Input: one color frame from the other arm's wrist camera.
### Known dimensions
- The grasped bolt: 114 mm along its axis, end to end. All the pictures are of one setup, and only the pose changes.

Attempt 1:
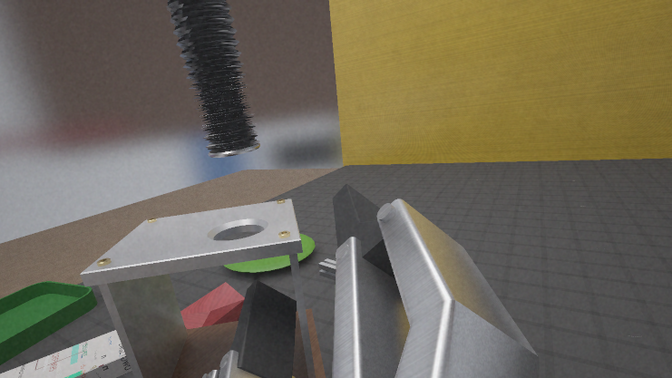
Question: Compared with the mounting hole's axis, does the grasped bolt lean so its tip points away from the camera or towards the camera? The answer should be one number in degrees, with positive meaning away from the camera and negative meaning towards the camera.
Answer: +2.7
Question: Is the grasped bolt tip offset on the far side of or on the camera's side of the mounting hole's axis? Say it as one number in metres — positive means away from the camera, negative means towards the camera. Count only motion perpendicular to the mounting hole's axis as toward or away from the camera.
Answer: -0.0014
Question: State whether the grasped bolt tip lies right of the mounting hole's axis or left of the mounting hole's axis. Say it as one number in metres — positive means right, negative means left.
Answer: +0.0047
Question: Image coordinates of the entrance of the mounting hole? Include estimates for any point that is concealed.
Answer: (238, 228)
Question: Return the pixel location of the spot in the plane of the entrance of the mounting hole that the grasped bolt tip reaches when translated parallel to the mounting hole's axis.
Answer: (250, 227)
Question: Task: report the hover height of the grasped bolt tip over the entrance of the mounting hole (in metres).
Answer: 0.0300 m

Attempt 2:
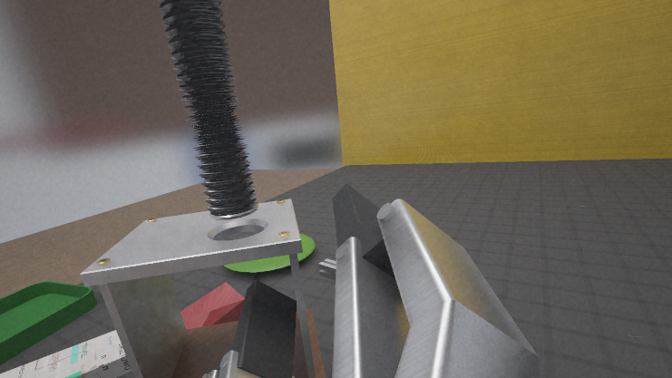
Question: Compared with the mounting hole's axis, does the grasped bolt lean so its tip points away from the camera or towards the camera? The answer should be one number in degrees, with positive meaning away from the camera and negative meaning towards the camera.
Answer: 0.0
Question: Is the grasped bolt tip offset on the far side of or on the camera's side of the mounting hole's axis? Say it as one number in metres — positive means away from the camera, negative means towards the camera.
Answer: 0.0000
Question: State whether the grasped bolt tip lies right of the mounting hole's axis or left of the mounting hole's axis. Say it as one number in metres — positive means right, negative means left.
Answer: 0.0000
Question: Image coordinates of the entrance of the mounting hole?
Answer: (238, 228)
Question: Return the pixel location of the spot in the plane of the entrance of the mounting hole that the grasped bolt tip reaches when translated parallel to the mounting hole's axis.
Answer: (238, 228)
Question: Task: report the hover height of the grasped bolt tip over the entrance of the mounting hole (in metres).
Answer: 0.0070 m

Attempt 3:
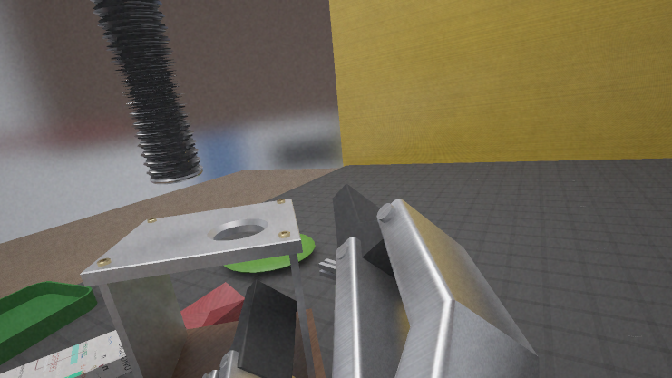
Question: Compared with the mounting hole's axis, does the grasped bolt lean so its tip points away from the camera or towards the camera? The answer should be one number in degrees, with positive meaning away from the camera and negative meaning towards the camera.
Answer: +6.6
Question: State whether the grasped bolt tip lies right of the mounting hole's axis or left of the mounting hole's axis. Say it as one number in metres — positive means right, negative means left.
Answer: -0.0176
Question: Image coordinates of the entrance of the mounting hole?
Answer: (238, 228)
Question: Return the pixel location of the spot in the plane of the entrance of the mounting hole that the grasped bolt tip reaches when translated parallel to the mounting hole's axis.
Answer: (192, 234)
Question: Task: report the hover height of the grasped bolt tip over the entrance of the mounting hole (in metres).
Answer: 0.0237 m

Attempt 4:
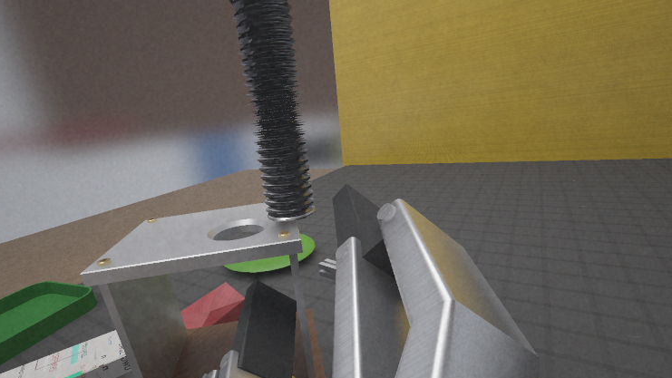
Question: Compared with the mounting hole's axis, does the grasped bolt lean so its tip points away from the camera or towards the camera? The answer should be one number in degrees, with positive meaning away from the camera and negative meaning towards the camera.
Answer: +0.6
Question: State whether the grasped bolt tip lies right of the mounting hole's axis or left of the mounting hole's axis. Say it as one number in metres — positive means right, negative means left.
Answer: +0.0219
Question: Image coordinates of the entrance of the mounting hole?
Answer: (238, 228)
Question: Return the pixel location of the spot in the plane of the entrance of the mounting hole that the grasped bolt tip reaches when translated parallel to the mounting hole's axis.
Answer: (292, 220)
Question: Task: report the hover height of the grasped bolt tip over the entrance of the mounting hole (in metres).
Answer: 0.0028 m

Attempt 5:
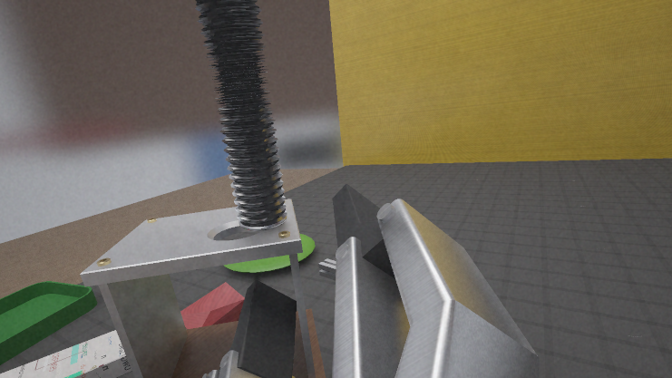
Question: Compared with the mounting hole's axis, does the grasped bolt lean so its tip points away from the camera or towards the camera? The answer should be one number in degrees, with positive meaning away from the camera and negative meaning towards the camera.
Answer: +5.9
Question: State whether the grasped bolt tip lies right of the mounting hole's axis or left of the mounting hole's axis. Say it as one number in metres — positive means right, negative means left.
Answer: +0.0104
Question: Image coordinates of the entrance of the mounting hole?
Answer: (238, 228)
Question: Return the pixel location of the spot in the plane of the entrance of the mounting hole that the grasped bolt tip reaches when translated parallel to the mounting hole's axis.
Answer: (264, 225)
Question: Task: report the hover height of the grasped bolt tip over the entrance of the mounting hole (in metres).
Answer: 0.0019 m

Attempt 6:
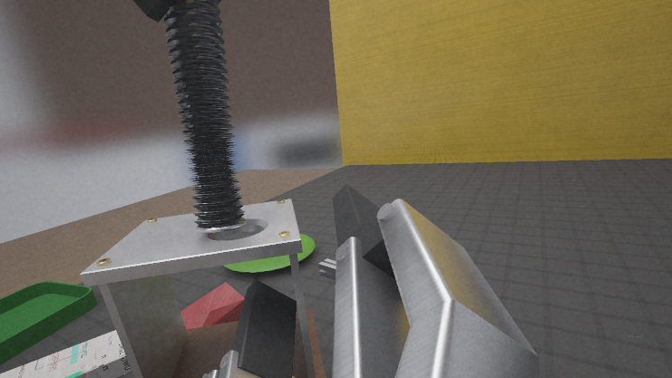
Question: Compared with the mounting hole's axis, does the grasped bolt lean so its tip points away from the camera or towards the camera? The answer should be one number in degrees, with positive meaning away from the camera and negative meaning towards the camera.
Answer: -6.3
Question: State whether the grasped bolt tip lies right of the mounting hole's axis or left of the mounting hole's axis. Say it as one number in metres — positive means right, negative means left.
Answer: -0.0062
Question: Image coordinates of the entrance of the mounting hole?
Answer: (238, 228)
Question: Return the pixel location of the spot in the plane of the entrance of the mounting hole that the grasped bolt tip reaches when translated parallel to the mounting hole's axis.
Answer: (222, 231)
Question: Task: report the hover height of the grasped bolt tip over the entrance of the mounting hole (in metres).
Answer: 0.0019 m

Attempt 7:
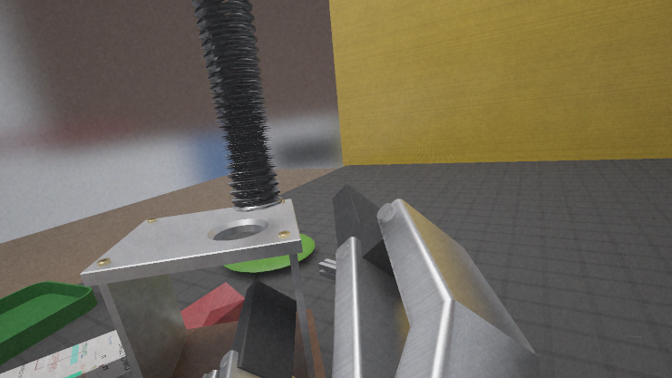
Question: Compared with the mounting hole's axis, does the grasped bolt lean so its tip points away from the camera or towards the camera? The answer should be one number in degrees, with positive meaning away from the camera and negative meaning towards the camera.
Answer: -3.9
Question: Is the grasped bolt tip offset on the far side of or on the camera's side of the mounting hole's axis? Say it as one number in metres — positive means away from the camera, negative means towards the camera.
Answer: -0.0028
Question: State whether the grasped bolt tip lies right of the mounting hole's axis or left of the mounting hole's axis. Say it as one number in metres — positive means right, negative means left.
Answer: +0.0093
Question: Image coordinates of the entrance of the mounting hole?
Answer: (238, 228)
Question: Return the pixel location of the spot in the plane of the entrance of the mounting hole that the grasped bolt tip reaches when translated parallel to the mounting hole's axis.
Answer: (261, 226)
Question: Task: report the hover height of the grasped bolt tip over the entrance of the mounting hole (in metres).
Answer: 0.0087 m

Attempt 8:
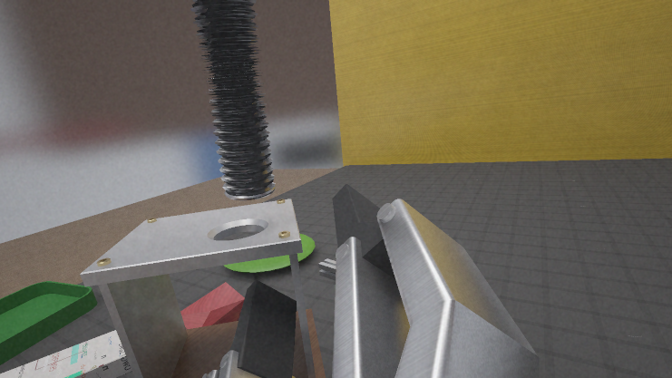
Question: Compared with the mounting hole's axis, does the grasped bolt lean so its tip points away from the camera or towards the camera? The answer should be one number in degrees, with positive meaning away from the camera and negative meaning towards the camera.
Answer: +7.1
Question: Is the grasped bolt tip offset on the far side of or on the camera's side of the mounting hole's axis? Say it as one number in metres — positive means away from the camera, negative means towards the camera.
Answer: -0.0020
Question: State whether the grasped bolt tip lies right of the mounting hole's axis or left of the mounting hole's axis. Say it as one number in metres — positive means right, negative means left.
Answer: +0.0074
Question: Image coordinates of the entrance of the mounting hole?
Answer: (238, 228)
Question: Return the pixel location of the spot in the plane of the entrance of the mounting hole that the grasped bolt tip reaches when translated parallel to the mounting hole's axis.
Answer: (256, 226)
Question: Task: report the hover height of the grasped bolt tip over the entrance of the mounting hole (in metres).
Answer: 0.0144 m
